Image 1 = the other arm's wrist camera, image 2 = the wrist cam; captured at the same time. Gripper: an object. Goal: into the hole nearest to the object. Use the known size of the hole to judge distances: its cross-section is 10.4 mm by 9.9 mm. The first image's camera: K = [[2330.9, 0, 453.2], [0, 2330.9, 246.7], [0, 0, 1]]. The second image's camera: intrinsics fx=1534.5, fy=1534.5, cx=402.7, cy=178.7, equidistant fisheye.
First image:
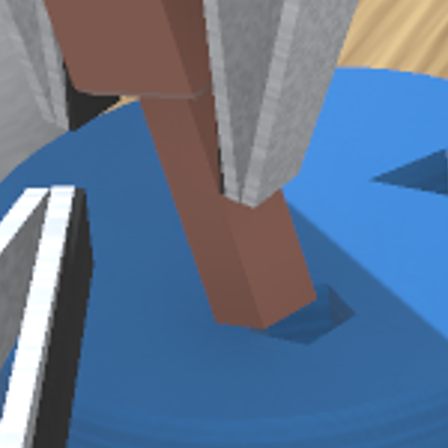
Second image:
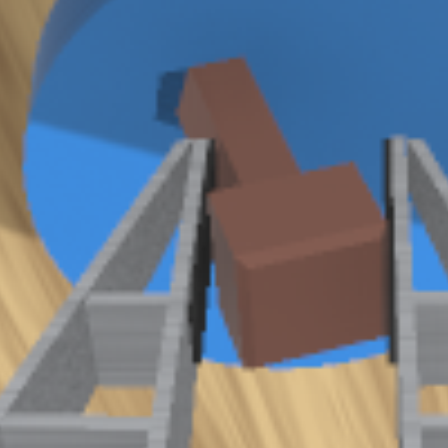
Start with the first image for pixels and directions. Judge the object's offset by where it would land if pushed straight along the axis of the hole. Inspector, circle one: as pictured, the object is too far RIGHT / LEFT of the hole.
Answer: Left

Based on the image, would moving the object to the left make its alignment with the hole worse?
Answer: Yes

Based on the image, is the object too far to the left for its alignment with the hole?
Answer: Yes

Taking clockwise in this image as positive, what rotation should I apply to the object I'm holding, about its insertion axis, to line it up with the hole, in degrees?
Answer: -9°

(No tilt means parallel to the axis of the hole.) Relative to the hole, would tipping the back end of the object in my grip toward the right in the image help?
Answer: Yes

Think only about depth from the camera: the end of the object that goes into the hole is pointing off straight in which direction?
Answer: Toward the camera

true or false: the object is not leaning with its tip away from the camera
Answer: true
